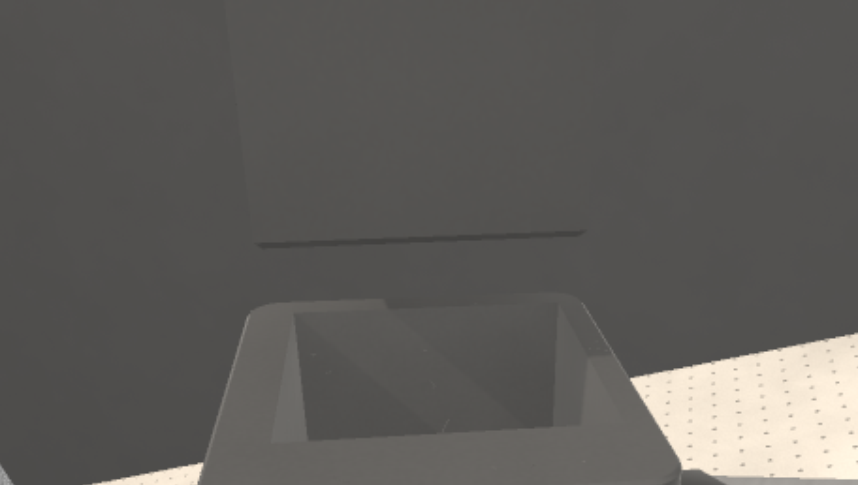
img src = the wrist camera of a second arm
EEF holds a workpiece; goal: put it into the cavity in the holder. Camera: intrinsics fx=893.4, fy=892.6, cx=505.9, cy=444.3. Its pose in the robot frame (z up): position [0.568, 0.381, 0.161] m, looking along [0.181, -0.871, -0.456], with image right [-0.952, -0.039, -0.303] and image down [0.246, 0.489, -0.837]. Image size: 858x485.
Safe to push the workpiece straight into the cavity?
No. Swing the workpiece's back end 5° to the near side, pivoting on its tip. Shift the workpiece 3 mm right and 15 mm to the near side. Then push it straight in.
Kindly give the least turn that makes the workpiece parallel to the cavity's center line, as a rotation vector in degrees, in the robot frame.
[-5, -1, -2]
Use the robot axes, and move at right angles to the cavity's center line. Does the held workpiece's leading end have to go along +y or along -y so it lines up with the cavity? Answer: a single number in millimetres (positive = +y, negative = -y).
14
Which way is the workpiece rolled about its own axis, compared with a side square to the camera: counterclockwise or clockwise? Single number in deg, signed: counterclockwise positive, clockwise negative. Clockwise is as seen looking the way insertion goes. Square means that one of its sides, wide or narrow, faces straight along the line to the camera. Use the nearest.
4
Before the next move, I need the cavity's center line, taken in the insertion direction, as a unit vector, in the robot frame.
[0.31, 0.00, -0.95]
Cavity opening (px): [438, 361]
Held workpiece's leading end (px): [412, 215]
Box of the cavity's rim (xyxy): [270, 302, 624, 443]
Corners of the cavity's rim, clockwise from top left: [293, 312], [558, 302], [624, 422], [270, 443]
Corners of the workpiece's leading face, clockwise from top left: [279, 198], [521, 190], [579, 236], [262, 248]
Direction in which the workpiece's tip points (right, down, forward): [0.00, 0.91, 0.41]
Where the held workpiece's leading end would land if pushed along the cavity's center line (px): [416, 320]
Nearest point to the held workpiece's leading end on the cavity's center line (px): [435, 246]
